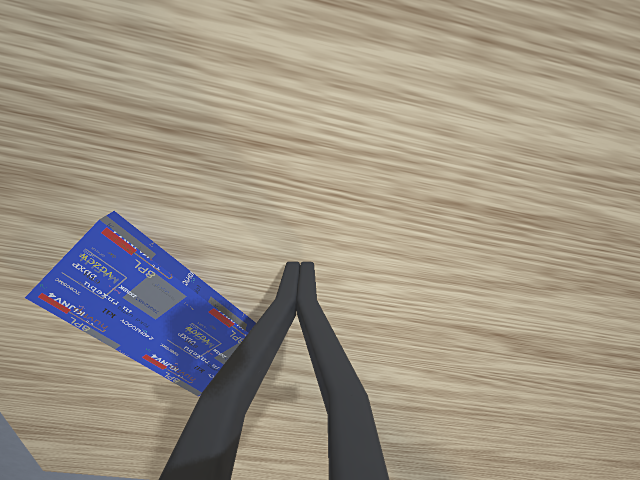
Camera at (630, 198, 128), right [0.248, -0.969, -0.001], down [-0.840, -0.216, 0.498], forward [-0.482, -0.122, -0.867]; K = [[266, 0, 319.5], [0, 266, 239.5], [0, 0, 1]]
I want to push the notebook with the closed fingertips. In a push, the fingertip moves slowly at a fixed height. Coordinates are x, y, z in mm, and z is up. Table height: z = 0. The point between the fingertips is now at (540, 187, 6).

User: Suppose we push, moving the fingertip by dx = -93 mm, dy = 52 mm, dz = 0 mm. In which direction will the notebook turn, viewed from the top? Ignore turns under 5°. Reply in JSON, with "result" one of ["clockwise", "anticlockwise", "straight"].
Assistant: {"result": "clockwise"}

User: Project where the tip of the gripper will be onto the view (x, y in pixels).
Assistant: (202, 358)

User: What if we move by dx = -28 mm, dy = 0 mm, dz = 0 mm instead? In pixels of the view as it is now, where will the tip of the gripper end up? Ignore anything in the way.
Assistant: (290, 306)
